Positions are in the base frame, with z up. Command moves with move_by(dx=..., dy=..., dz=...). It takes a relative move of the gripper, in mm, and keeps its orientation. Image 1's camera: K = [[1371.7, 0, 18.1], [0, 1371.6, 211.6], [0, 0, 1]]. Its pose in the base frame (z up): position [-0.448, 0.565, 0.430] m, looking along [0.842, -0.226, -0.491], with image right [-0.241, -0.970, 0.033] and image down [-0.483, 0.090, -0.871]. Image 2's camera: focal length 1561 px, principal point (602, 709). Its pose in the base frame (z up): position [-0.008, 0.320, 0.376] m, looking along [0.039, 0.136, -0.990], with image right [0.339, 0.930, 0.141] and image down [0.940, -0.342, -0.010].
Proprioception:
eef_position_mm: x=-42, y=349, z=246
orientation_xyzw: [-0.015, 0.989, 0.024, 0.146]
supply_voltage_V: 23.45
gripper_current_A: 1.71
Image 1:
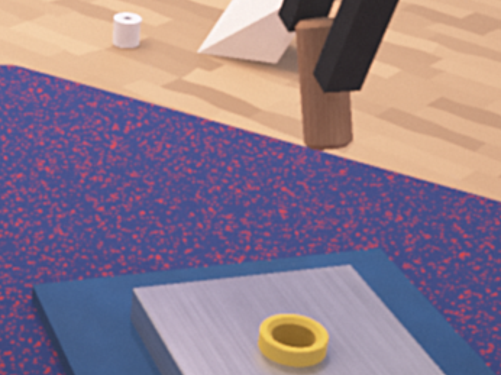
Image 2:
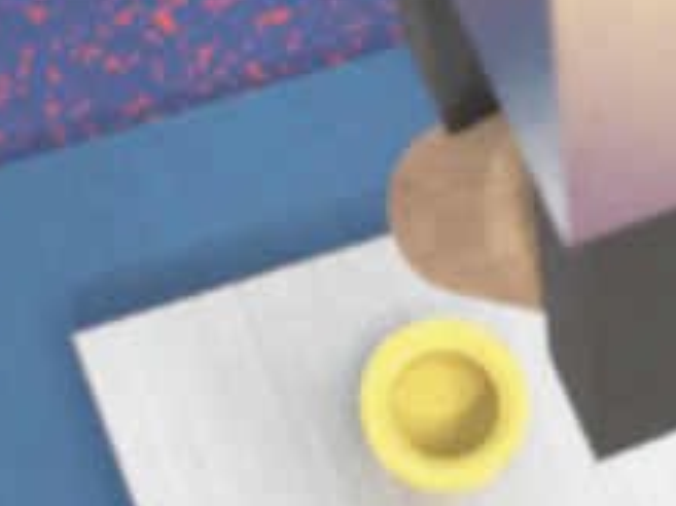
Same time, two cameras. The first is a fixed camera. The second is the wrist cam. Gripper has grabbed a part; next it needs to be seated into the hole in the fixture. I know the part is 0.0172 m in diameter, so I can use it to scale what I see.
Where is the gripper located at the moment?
x=-42, y=349, z=246
